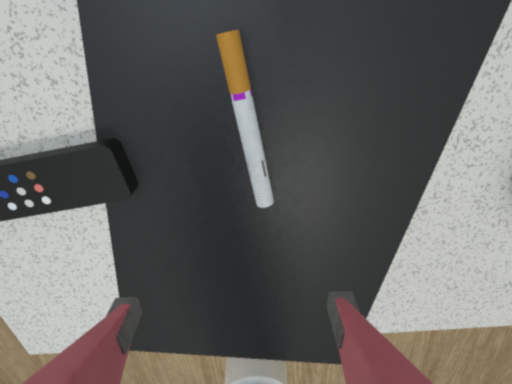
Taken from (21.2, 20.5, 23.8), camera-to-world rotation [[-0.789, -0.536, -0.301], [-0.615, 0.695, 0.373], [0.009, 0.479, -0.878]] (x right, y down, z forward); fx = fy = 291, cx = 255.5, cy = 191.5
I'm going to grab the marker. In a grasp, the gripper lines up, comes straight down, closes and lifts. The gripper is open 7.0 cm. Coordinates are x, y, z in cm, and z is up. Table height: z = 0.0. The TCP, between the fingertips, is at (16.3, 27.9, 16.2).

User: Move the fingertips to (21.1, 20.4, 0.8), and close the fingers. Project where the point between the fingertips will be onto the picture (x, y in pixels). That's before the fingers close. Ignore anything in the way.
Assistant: (254, 33)

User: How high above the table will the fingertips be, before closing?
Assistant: 0.8 cm

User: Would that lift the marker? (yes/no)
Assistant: yes
